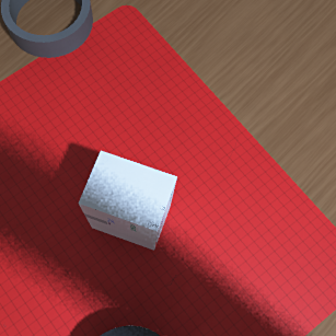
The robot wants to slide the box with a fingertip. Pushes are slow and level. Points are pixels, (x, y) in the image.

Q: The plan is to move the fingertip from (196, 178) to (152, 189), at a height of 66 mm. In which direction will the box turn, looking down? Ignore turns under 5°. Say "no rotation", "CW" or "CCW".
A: no rotation
